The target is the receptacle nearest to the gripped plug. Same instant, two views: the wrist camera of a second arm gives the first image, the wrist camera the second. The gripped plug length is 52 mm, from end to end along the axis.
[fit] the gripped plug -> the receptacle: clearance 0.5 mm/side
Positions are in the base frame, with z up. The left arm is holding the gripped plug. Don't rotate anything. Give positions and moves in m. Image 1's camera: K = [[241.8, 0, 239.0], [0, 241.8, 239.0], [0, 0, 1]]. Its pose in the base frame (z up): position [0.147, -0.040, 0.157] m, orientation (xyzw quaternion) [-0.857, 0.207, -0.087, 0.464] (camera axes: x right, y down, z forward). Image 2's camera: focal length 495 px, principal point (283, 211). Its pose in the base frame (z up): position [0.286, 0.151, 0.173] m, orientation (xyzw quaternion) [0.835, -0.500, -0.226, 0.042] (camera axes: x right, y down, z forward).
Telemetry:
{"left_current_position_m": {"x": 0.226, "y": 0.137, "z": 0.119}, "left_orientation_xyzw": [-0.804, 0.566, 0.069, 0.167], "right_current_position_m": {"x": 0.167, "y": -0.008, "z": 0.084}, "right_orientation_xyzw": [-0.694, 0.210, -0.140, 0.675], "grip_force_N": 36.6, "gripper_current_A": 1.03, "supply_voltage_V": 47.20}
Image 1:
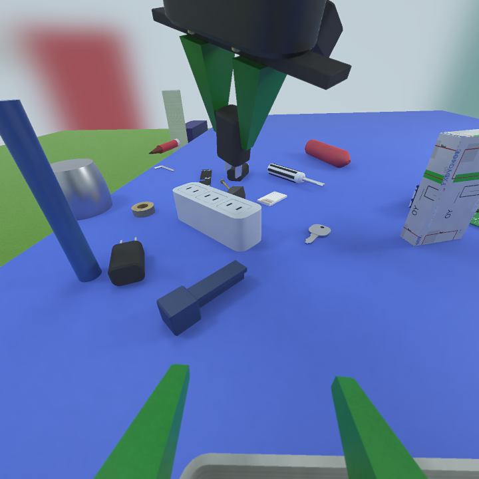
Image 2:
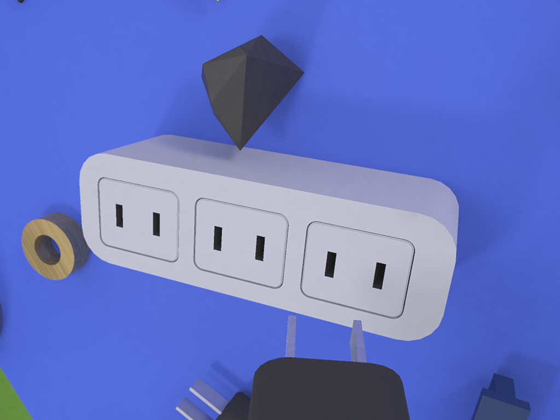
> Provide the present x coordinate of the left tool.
0.226
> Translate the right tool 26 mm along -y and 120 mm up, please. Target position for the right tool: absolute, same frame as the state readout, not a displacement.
{"x": 0.167, "y": -0.034, "z": 0.204}
